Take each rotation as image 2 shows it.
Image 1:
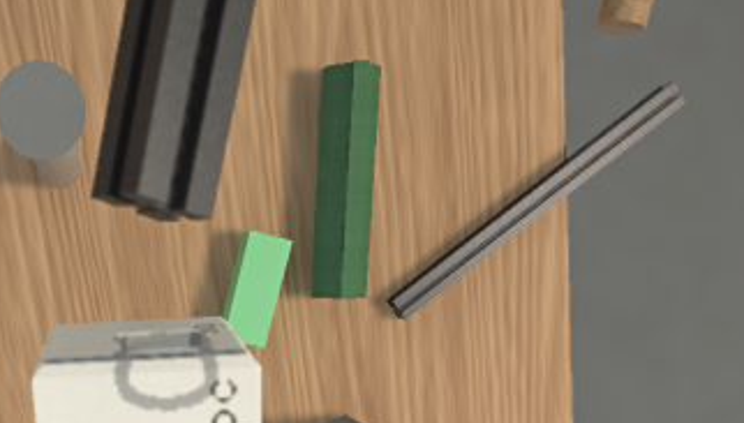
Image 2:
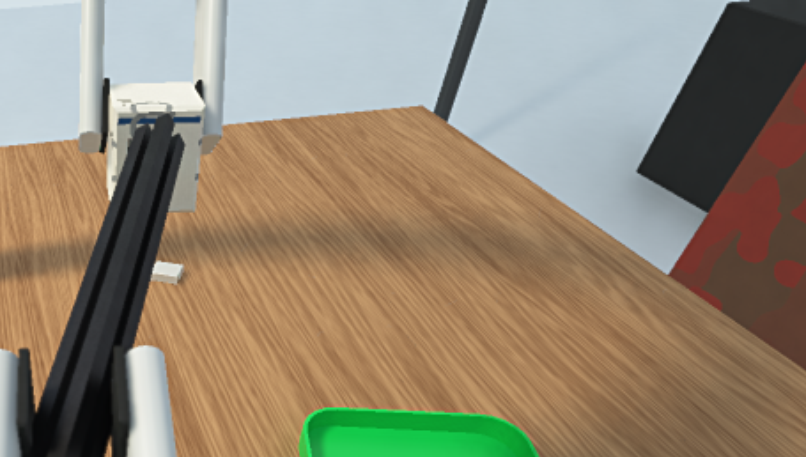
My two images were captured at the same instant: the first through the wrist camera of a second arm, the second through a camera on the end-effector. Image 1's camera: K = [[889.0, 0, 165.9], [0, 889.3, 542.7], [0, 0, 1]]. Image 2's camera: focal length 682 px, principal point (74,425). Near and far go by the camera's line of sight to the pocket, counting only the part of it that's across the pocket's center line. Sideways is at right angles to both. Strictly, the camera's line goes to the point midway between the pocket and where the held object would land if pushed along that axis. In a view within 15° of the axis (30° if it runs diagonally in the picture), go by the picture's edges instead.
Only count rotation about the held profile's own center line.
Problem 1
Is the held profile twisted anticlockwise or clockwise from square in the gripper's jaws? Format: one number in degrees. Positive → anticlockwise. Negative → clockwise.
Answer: 32

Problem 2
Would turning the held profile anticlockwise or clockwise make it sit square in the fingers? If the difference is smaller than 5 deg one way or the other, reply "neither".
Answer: Clockwise
